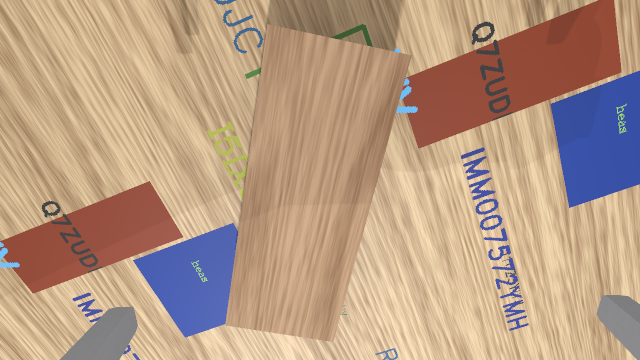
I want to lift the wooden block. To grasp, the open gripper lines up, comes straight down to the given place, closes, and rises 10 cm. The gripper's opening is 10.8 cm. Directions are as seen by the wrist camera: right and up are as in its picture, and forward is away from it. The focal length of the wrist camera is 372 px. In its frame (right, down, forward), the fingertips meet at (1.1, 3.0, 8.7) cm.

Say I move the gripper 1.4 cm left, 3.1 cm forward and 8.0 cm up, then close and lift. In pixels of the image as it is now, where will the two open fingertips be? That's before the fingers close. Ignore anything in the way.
(140, 25) and (482, 16)

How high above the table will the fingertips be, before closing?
1.1 cm

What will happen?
It slips out as the fingers close.

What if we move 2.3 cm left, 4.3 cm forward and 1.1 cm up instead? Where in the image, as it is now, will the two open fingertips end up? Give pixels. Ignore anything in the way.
(129, 238) and (440, 231)
